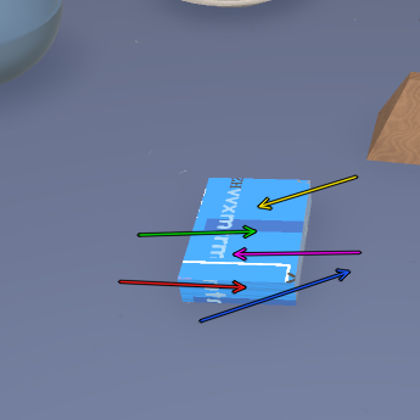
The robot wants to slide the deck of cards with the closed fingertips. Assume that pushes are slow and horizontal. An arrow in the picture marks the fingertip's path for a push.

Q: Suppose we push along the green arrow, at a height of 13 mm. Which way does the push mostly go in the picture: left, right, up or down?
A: right

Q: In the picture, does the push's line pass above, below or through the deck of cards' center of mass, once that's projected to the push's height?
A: Through it

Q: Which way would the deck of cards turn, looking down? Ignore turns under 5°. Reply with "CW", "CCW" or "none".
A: none
